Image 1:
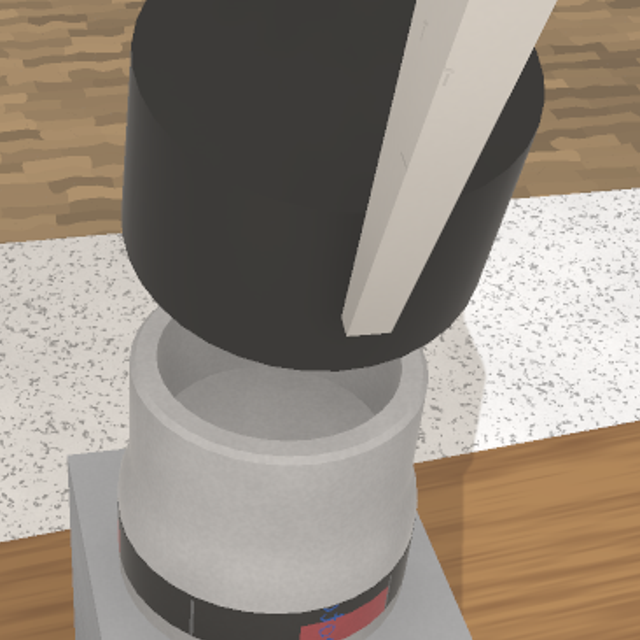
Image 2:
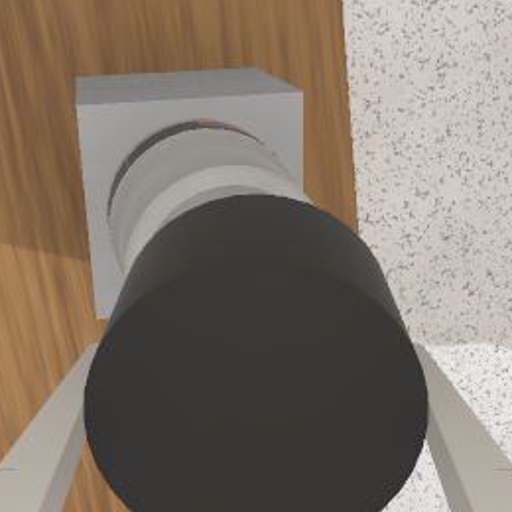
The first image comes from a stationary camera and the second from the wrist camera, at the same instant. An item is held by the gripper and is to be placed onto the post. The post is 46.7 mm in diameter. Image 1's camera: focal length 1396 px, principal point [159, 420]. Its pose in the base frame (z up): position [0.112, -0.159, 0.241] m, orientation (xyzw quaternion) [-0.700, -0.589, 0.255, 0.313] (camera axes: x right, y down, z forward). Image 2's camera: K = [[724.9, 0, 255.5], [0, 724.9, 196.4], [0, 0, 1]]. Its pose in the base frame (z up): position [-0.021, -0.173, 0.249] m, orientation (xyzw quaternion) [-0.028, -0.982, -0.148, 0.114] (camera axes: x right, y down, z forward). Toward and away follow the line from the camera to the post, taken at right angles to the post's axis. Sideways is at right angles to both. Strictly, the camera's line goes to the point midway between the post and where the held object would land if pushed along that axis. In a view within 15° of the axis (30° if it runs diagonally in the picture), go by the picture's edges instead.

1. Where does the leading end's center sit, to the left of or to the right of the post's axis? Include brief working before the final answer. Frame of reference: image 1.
Leading end at [302, 226], post at [278, 356]
Gap along the axis ≈ 24.2 mm
Pushed straight on, it lands at [289, 355]
Its miss has a component of 10.7 px to the right
Scale that way ≈ 6.43 px/mm
Offset = 10.7 / 6.43 = 1.7 mm
So: right
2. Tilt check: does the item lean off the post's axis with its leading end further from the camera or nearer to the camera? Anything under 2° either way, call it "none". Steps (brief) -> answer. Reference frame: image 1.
If it were straight, the item would be seen about 56° from end-on
It's seen about 43° from end-on
Its rear end leans 56 - 43 = 13° nearer to the camera, so its leading end points further from the camera
So: further
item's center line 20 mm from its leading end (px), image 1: [324, 123]
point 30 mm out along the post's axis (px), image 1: [293, 193]
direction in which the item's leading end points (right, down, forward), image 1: [-0.06, 0.57, 0.82]
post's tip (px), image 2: [230, 267]
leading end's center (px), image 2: [256, 323]
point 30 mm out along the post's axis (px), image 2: [263, 328]
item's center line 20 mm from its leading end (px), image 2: [256, 379]
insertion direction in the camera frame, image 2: [-0.23, -0.28, 0.93]
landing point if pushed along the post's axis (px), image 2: [231, 274]
